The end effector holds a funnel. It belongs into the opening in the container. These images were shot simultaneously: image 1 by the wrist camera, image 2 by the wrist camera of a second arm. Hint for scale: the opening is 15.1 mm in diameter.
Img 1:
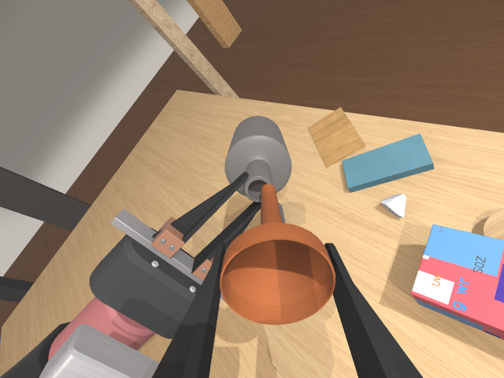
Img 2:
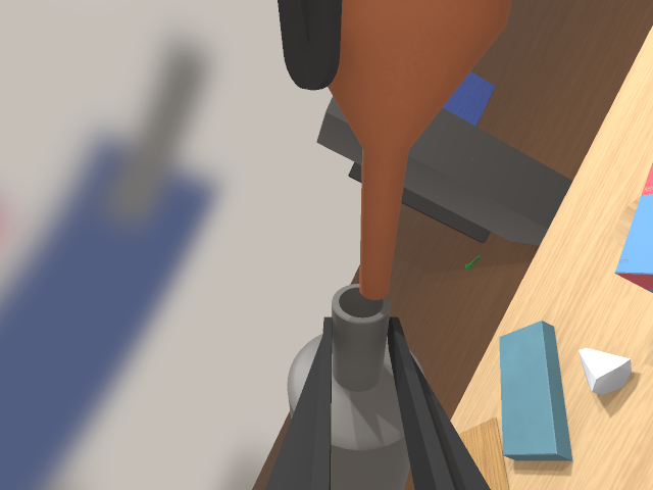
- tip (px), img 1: x=268, y=190
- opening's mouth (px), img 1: x=258, y=189
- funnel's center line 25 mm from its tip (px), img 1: x=270, y=208
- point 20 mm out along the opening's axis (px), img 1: x=259, y=203
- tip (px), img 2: x=373, y=290
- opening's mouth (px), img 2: x=361, y=301
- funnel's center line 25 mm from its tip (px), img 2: x=378, y=228
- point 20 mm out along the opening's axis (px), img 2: x=363, y=253
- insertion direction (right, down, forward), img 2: [0.00, 0.83, 0.56]
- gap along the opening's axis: 1.0 mm
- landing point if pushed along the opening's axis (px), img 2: x=373, y=292
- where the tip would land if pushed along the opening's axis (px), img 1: x=268, y=189

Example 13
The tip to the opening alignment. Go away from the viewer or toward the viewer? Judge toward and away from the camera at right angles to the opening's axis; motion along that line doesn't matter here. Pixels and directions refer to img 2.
toward

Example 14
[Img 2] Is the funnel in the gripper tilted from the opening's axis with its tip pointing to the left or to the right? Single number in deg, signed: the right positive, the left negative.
0.0

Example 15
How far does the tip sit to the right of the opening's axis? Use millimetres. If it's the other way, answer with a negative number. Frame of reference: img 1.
6.7

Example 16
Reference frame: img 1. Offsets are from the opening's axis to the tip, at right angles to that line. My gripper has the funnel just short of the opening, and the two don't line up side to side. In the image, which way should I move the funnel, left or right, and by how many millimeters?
Left, 6.7 mm
